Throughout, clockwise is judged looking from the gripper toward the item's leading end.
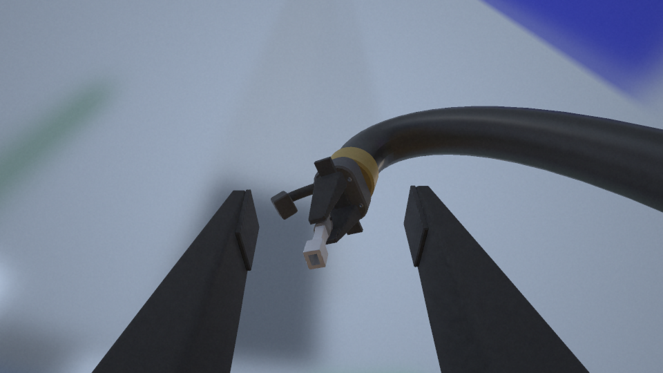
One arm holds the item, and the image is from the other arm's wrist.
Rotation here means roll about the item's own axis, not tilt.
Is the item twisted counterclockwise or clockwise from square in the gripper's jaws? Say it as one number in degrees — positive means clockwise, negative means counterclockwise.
-7

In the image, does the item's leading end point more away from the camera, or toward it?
Toward
